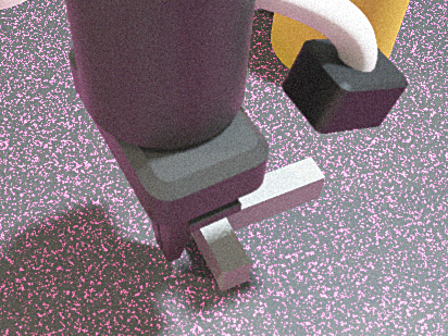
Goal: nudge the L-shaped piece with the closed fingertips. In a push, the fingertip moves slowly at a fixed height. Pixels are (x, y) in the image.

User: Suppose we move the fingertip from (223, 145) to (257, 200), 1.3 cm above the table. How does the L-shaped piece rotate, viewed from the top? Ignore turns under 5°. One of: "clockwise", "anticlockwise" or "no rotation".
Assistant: clockwise
